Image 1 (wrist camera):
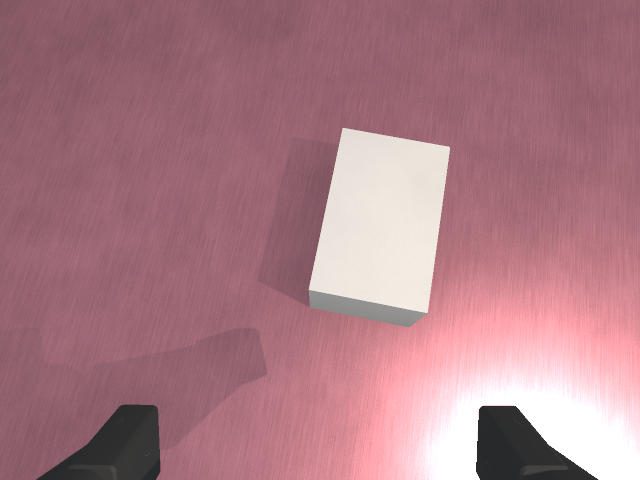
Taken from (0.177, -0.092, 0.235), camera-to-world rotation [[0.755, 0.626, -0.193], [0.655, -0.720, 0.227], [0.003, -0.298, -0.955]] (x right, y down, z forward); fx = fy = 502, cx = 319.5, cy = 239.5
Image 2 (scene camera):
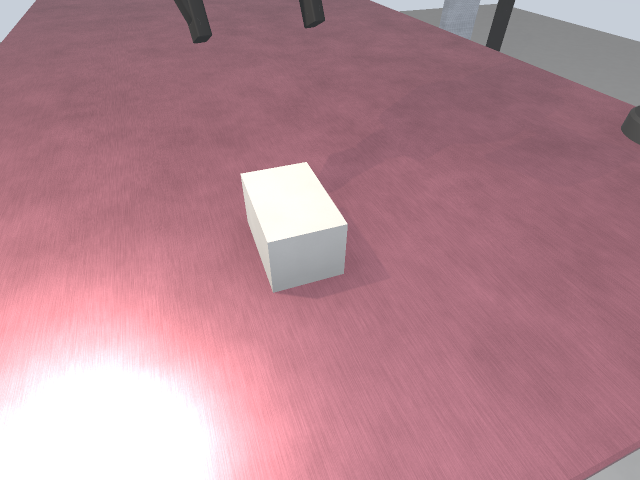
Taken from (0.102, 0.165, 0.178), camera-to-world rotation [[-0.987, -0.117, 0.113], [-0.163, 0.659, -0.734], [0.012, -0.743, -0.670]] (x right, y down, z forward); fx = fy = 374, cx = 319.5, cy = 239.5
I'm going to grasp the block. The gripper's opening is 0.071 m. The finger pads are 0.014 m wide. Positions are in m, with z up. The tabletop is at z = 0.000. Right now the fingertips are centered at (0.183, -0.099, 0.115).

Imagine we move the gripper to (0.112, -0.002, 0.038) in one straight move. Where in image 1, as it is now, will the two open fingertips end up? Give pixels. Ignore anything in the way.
(261, 135) and (421, 136)

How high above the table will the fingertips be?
0.038 m

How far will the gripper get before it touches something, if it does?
About 0.129 m

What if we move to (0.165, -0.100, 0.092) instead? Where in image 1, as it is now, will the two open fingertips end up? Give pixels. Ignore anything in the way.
(134, 391) and (393, 392)

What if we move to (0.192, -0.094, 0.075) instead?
(233, 439) and (472, 440)

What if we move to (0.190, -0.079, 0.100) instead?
(252, 393) and (527, 394)
